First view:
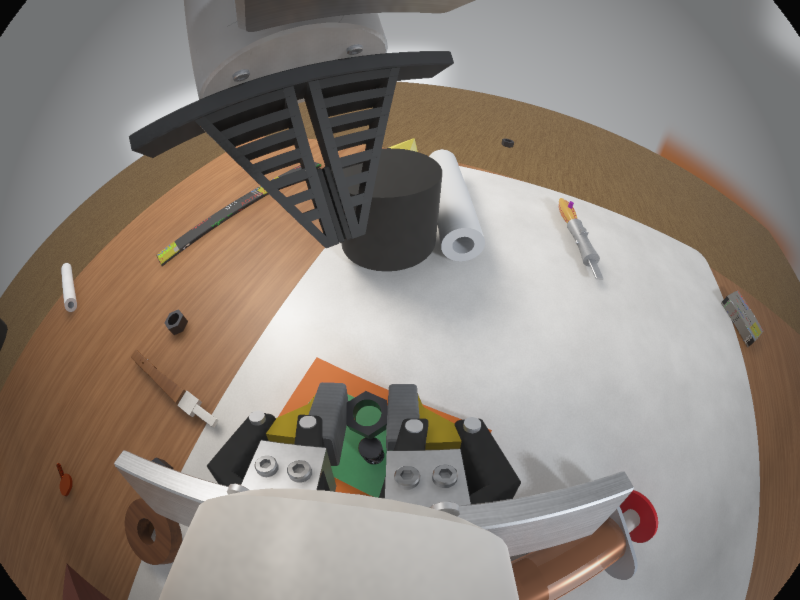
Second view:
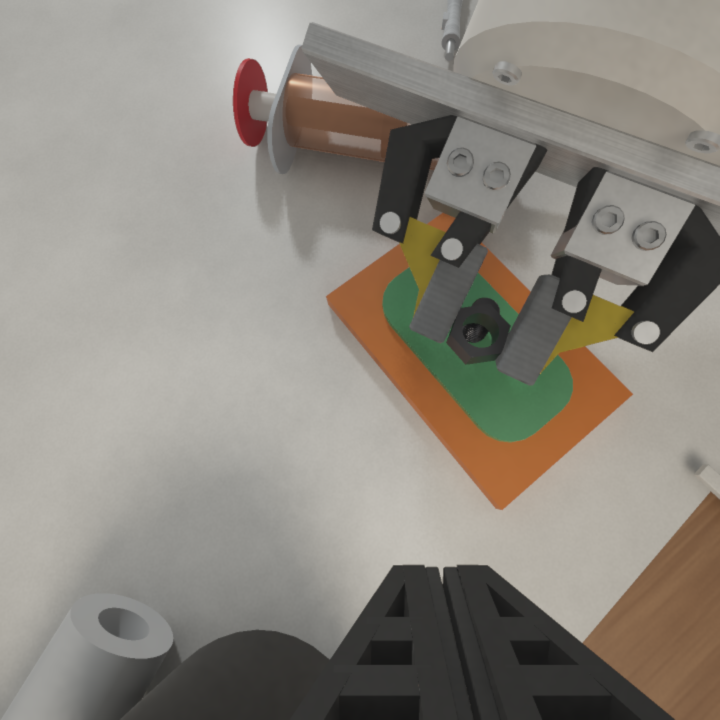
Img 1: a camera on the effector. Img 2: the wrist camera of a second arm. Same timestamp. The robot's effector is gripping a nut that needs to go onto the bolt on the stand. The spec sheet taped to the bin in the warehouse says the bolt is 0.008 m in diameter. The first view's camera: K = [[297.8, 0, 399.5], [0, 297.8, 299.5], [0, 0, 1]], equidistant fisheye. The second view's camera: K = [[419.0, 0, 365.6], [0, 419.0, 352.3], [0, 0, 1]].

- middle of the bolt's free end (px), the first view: (369, 447)
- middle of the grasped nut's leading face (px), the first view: (369, 418)
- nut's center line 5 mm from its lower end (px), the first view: (367, 414)
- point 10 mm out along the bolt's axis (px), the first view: (366, 441)
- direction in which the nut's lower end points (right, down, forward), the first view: [0.01, 0.62, 0.79]
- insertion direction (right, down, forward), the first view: [0.00, 0.62, 0.78]
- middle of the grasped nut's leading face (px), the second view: (474, 339)
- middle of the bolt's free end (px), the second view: (485, 310)
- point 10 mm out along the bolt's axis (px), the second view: (495, 294)
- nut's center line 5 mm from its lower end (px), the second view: (478, 332)
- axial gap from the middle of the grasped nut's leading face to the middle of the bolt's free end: 1.8 mm
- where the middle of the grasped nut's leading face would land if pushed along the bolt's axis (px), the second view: (472, 341)
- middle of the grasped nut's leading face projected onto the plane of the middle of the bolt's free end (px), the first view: (369, 419)
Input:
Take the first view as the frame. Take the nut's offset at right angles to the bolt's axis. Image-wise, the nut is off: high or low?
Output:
High
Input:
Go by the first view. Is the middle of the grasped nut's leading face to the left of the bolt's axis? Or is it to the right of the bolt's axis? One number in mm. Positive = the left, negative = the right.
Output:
0.4
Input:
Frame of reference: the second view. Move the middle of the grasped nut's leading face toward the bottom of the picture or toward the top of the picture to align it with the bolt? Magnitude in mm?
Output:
up, 8.7 mm
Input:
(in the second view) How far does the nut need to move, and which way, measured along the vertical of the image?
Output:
8.7 mm toward the top
